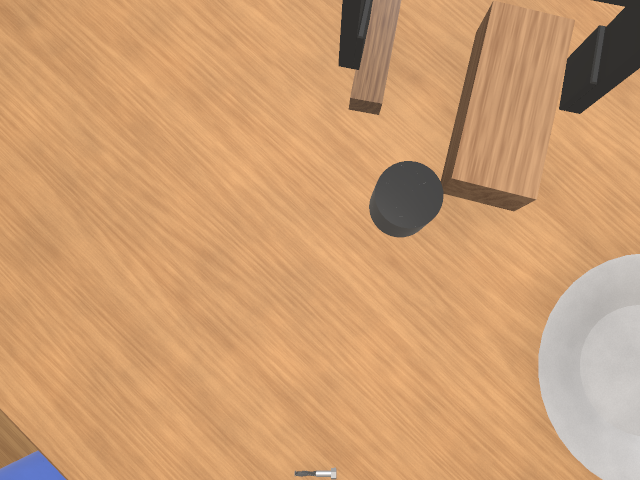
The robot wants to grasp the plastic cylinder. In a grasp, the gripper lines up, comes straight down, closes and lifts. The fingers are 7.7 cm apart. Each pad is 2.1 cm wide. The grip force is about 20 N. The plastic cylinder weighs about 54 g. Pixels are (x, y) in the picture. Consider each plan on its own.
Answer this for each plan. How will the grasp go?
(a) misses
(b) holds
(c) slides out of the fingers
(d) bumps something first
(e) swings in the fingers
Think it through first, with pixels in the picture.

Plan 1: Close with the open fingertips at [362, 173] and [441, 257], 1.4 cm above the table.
Way in: clear.
The fingers overlap it by 2.9 cm from their tips.
Width at the pads: 4.2 cm
Once gripped, the pads press on it head-on.
Weight: about 54 g
Center of mass: [404, 201], 0.6 cm horizontally from the middle of where it's gripped
The pads can hold that.
Answer: b

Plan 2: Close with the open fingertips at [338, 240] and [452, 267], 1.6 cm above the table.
Way in: clear.
Between the pads: nothing. They close 0.3 cm to the side of it.
Answer: a

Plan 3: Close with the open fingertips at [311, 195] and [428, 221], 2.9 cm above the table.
Way in: a finger hits the plastic cylinder at [433, 218].
Answer: d

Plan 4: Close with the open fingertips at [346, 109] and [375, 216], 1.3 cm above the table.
Way in: a finger hits the plastic cylinder at [396, 208].
Answer: d

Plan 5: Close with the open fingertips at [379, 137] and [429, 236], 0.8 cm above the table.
Way in: clear.
The fingers overlap it by 3.4 cm from their tips.
Width at the pads: 4.2 cm
Once gripped, the pads press on it head-on.
Weight: about 54 g
Center of mass: [404, 201], 0.8 cm horizontally from the middle of where it's gripped
The pads can hold that.
Answer: b

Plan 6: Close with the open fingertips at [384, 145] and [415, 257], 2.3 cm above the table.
Way in: clear.
The fingers overlap it by 2.0 cm from their tips.
Width at the pads: 4.1 cm
Once gripped, the pads press on it head-on.
Weight: about 54 g
Center of mass: [404, 201], 0.3 cm horizontally from the middle of where it's gripped
The pads can hold that.
Answer: b

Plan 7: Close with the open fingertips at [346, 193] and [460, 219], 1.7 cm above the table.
Way in: clear.
The fingers overlap it by 2.6 cm from their tips.
Width at the pads: 4.1 cm
Once gripped, the pads press on it head-on.
Weight: about 54 g
Center of mass: [404, 201], 0.2 cm horizontally from the middle of where it's gripped
The pads can hold that.
Answer: b

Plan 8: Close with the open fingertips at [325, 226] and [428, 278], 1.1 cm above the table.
Way in: clear.
Between the pads: nothing. They close 0.5 cm to the side of it.
Answer: a
